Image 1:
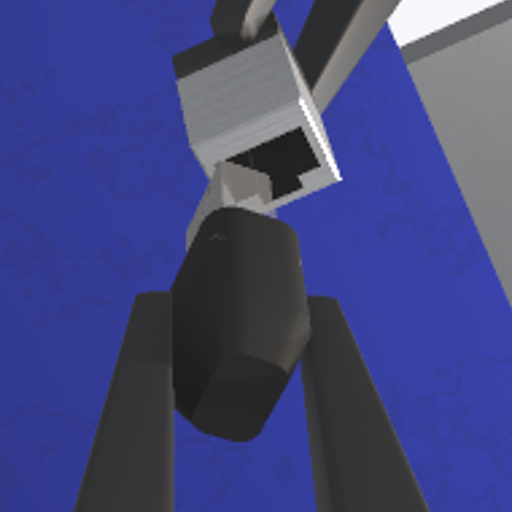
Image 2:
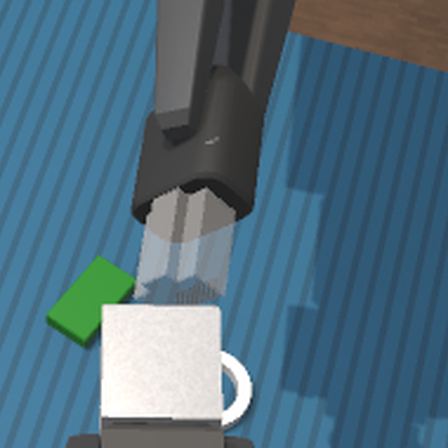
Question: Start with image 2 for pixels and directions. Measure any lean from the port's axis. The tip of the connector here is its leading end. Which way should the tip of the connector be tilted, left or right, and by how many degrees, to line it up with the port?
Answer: Right, 8 degrees

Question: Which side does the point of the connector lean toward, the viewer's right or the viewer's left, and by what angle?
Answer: The viewer's left, 8°

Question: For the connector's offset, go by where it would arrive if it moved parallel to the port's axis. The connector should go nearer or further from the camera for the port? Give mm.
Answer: Nearer, 5.9 mm.

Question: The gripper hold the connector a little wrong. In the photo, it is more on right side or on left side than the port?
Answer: Right side

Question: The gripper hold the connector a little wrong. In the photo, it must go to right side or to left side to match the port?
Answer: Left side

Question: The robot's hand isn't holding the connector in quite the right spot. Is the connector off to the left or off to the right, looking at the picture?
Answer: It's off to the right.

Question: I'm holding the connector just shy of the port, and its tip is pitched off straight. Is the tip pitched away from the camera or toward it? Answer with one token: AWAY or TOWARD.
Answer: TOWARD
